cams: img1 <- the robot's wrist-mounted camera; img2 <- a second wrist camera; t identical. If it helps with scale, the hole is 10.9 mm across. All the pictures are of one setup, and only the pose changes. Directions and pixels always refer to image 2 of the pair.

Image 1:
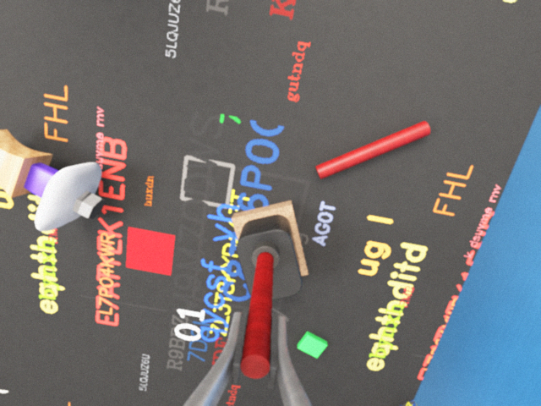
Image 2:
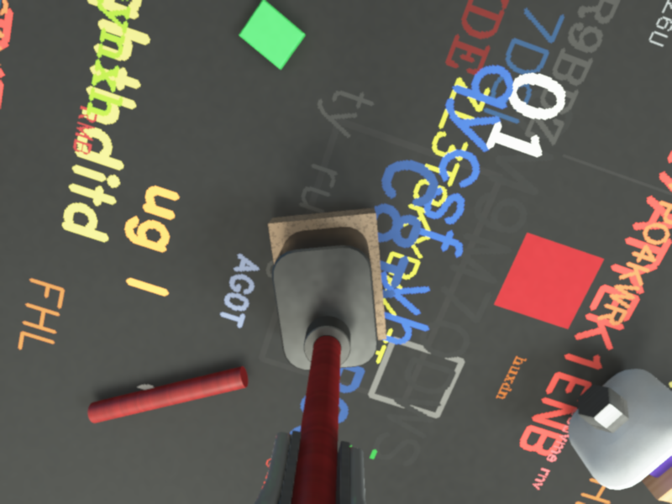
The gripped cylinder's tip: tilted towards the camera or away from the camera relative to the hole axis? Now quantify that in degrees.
0°
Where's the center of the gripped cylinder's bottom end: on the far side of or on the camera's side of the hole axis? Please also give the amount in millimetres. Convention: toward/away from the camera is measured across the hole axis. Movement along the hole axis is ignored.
0 mm
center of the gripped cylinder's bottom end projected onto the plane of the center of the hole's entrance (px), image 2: [327, 348]

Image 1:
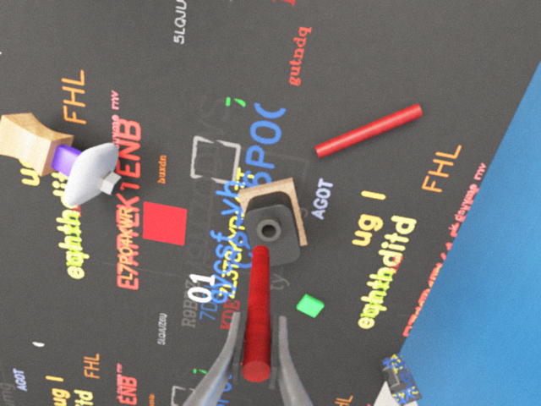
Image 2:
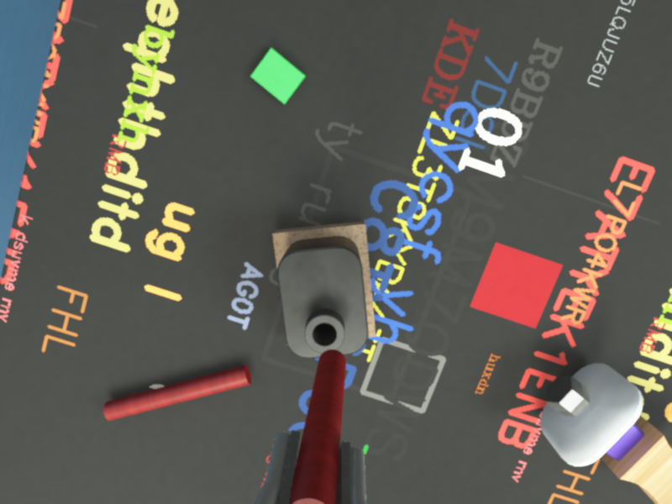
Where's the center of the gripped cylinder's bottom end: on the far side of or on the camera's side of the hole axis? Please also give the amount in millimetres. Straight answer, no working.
0 mm
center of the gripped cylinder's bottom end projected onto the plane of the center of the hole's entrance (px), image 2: [333, 335]

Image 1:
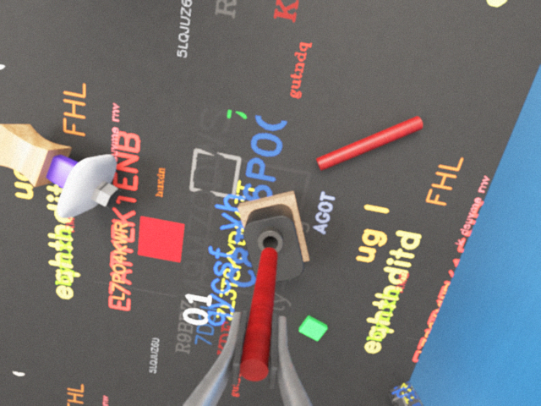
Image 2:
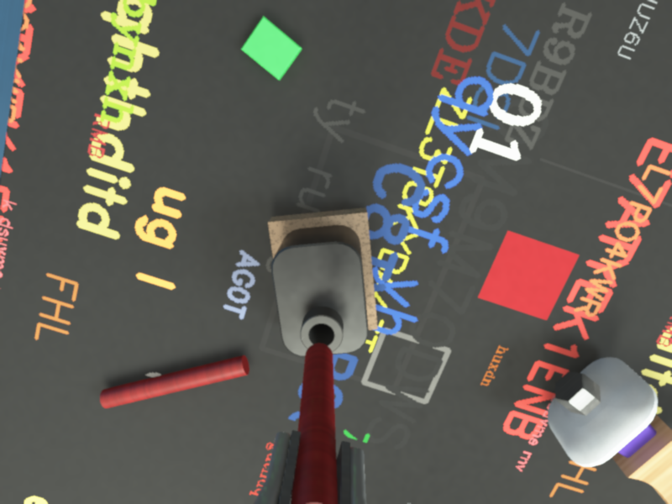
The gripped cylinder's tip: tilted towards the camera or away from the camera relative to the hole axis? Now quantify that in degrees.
4° away
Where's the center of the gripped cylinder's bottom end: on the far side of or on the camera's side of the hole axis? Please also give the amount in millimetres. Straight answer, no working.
0 mm
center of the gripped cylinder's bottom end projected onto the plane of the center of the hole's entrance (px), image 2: [321, 335]
